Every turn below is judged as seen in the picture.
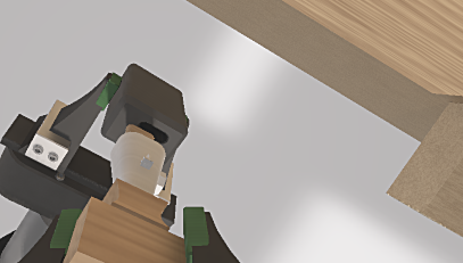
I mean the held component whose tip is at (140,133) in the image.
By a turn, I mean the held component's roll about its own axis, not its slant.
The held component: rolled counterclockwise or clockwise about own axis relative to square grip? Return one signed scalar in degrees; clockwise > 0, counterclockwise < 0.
32

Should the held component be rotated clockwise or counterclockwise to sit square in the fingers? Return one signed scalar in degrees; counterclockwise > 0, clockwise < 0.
32
